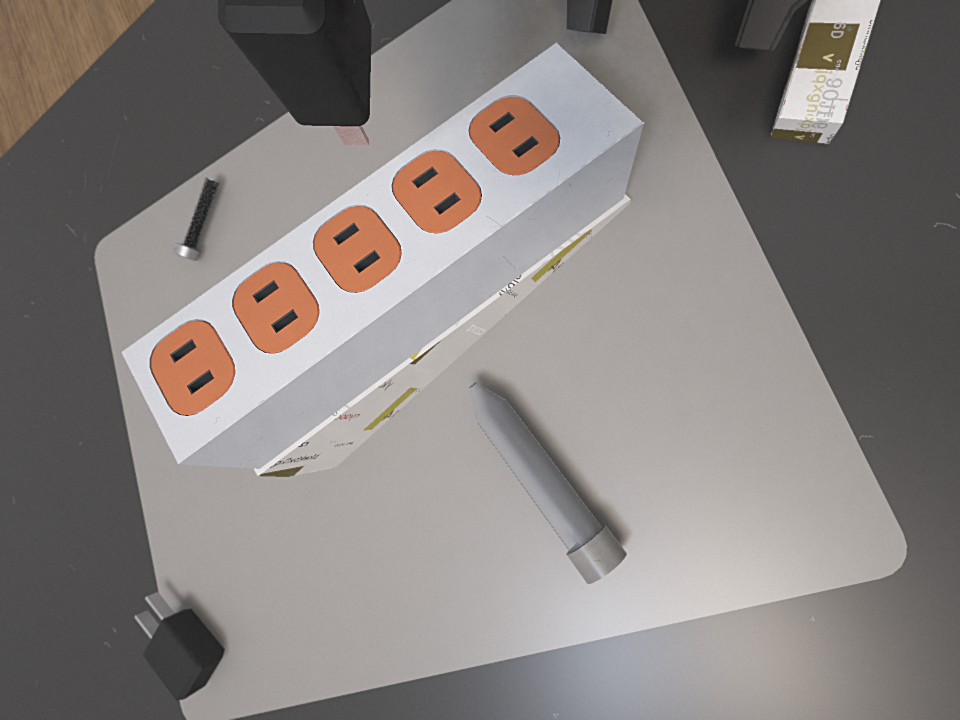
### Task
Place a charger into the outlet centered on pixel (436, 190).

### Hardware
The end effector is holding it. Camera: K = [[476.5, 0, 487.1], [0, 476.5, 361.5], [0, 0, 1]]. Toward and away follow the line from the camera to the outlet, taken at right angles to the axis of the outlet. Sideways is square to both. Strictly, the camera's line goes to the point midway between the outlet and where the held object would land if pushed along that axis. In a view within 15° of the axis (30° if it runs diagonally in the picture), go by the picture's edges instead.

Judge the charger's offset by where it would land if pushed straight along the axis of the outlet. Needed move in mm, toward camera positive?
7.3 mm

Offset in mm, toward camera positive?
-7.3 mm

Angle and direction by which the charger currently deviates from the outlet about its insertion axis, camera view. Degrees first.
38° clockwise

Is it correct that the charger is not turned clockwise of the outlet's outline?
No

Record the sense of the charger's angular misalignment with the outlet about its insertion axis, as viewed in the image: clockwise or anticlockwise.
clockwise

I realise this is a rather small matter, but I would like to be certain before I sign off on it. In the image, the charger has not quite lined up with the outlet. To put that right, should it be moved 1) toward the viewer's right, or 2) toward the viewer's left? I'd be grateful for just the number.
1

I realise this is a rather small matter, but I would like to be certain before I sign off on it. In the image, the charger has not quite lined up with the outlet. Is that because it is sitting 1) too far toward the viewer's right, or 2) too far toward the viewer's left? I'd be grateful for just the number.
2

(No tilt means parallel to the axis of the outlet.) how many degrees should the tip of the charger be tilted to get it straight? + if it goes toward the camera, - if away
+16°

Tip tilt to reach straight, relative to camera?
16° toward the camera.

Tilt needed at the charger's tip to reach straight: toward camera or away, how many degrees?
Toward, 16°
